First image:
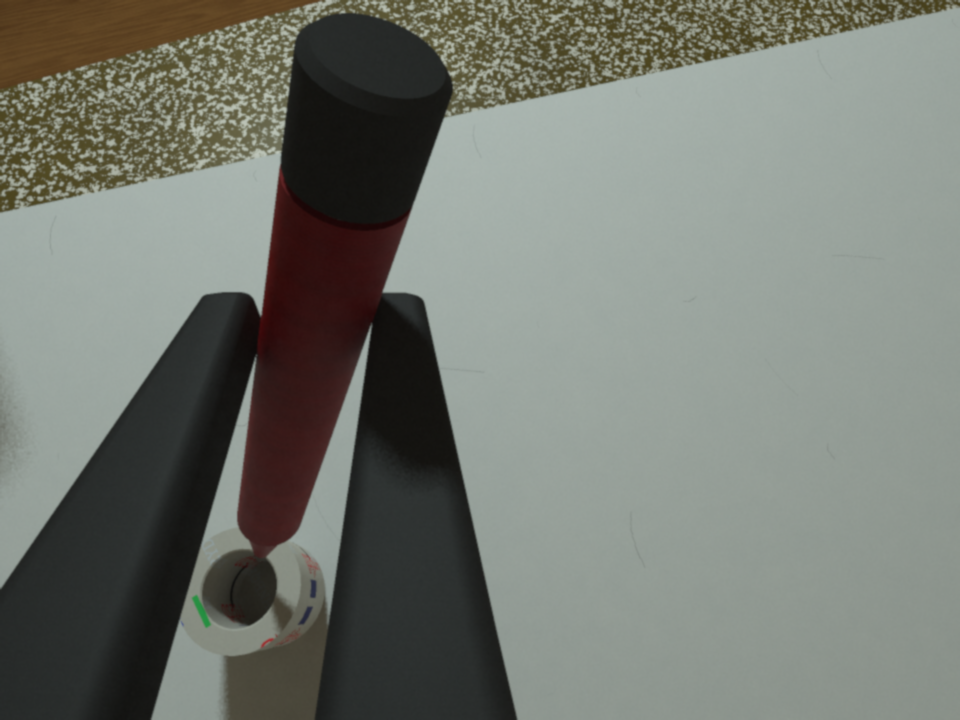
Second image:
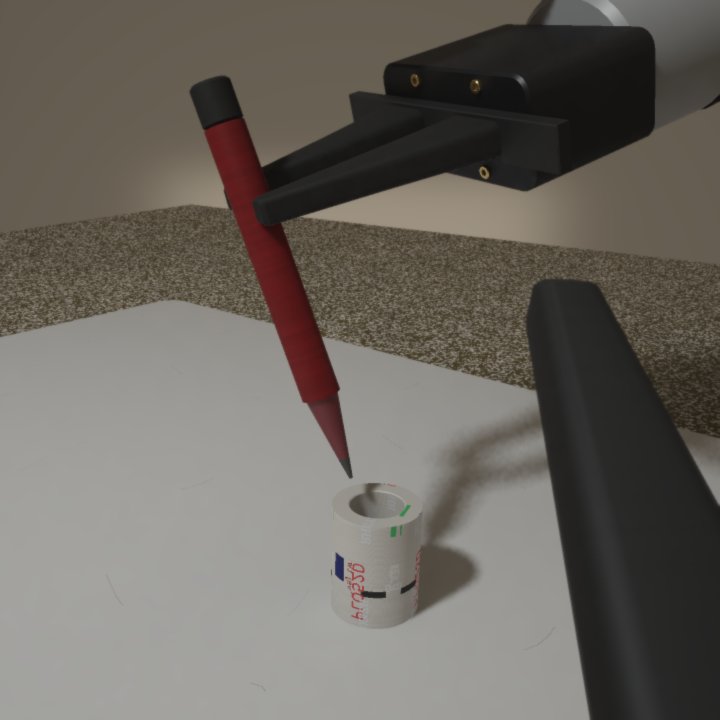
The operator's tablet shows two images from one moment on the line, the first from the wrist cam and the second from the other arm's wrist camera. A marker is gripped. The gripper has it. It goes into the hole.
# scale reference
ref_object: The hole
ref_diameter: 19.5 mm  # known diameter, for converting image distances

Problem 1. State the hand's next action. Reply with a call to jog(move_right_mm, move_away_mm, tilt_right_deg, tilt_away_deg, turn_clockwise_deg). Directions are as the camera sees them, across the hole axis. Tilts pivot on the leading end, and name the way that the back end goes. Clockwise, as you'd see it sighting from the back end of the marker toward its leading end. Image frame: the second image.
jog(9.5, -1.6, 20, -6, 0)
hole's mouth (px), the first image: [239, 588]
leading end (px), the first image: [259, 559]
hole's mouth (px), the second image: [377, 504]
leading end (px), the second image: [351, 477]
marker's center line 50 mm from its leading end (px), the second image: [303, 345]
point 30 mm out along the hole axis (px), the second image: [379, 425]
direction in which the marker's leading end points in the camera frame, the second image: [0.32, 0.93, 0.19]
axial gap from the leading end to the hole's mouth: 9 mm
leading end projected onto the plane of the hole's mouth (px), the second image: [350, 500]
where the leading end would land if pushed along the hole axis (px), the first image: [268, 562]
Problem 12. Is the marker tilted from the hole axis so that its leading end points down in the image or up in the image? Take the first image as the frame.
down
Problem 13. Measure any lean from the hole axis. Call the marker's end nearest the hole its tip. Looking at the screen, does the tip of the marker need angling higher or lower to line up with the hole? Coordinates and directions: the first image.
Higher
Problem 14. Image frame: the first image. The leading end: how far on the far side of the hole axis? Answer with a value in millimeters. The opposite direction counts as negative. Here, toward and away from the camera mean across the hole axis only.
-6
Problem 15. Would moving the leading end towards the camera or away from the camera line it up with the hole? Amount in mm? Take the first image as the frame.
away, 6 mm
